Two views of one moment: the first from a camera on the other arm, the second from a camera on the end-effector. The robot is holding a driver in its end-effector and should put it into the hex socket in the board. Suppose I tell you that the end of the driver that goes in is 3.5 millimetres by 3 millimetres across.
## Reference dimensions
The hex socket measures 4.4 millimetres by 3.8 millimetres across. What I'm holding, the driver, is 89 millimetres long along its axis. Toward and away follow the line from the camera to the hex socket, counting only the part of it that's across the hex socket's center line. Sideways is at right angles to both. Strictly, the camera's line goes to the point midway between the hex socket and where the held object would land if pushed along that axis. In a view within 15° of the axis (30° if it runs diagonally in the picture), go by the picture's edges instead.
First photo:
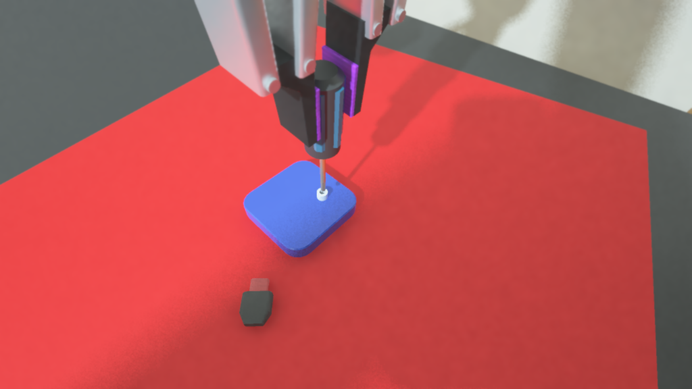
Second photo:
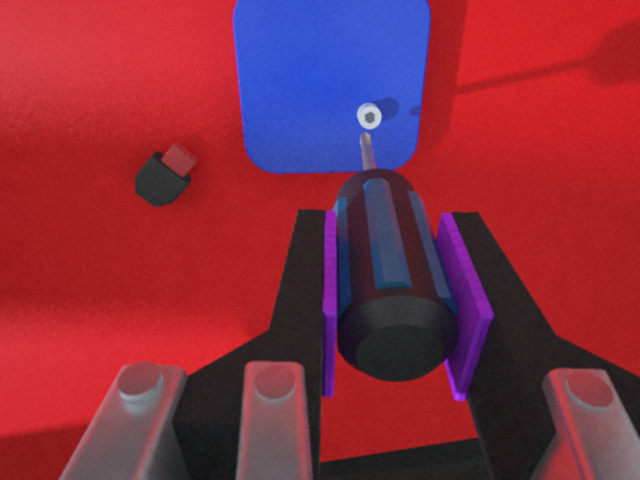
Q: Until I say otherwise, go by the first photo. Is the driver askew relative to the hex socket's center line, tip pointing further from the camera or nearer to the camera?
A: Further

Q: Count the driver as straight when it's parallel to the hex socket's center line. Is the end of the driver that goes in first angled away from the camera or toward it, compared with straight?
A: away

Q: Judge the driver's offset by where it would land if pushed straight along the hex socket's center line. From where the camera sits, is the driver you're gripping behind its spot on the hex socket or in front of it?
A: In front

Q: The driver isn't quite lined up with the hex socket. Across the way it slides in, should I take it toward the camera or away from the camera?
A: away

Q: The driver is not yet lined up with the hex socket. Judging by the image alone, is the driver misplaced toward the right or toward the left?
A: Toward the right

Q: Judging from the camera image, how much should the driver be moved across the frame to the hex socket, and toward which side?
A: 0.8 mm toward the left

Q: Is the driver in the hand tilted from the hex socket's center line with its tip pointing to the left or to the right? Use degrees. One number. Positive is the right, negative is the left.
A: -0.5
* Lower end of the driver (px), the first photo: (323, 189)
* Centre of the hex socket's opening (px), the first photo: (322, 192)
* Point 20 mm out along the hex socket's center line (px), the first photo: (321, 172)
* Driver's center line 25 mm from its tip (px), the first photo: (322, 166)
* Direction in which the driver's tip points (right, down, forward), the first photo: [-0.05, 0.54, 0.84]
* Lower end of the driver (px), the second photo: (365, 137)
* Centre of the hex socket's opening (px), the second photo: (370, 117)
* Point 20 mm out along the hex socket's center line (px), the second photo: (379, 135)
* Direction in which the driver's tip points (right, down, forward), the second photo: [0.02, -0.58, 0.82]
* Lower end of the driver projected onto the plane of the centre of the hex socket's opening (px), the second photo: (361, 129)
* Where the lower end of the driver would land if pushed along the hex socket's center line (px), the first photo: (323, 197)
